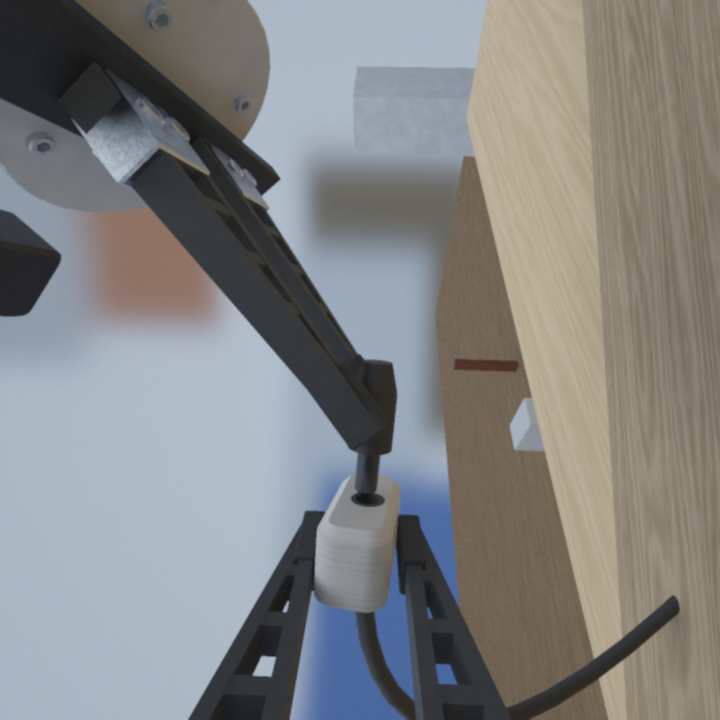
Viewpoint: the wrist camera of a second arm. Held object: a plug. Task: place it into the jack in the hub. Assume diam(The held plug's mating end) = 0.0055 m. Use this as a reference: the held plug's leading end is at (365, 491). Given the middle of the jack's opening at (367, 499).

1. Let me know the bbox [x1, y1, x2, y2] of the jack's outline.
[355, 494, 380, 504]
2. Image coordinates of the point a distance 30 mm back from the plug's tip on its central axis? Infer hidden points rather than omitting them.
(377, 367)
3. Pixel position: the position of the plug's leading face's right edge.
(373, 492)
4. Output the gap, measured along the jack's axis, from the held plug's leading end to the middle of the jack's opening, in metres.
0.0011 m
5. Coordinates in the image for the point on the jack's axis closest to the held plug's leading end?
(368, 494)
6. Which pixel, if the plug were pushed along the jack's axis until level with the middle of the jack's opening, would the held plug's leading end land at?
(365, 495)
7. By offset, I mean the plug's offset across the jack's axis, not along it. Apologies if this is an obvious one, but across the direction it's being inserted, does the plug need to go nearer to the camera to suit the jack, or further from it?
nearer
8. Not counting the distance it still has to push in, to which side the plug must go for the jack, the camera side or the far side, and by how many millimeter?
To the camera side, 1.9 mm.
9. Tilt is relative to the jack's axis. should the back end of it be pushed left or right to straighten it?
left
